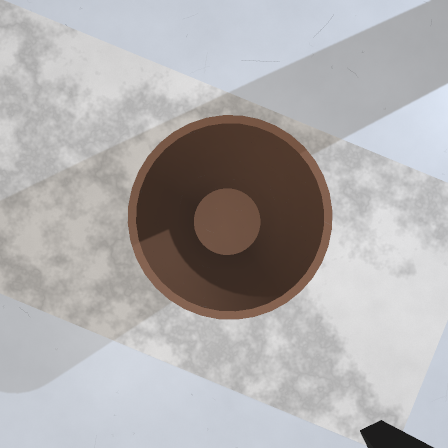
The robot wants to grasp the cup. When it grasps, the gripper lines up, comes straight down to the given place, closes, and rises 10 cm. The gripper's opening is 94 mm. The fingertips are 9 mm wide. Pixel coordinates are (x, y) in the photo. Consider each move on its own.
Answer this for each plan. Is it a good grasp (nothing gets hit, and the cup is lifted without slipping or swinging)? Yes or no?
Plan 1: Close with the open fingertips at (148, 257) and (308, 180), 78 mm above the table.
Yes
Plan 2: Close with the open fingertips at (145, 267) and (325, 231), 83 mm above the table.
Yes
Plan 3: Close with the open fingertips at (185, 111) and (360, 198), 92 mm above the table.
No
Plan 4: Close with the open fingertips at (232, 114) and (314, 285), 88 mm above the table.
Yes
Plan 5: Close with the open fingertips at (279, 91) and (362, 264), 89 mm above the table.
No
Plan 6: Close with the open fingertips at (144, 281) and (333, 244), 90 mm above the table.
Yes
